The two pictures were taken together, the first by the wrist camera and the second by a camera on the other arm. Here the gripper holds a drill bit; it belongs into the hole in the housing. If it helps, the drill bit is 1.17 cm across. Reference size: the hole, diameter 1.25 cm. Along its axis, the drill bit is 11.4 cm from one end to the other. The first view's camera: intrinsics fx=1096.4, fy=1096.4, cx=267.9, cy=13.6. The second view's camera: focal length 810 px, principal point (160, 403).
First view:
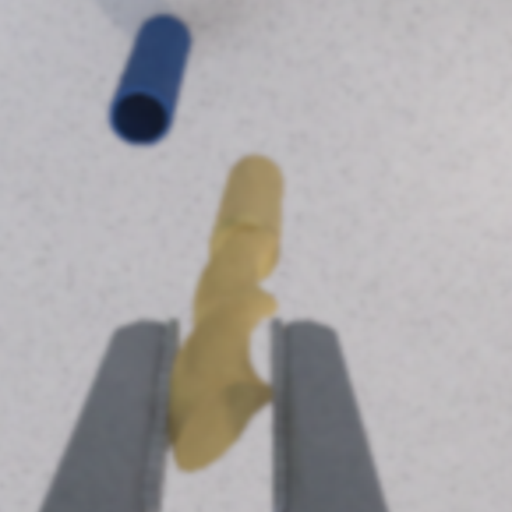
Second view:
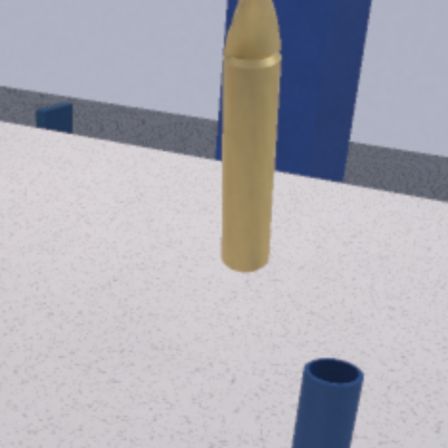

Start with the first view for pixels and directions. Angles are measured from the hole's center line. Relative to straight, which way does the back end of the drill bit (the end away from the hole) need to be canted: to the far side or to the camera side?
Far side
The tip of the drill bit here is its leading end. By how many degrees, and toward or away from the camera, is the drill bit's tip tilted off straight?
15 degrees, away from the camera.
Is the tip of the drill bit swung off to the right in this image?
Yes.
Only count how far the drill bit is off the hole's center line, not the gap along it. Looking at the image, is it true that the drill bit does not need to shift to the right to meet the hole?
Yes
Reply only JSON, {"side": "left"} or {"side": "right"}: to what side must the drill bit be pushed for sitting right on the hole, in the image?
{"side": "left"}
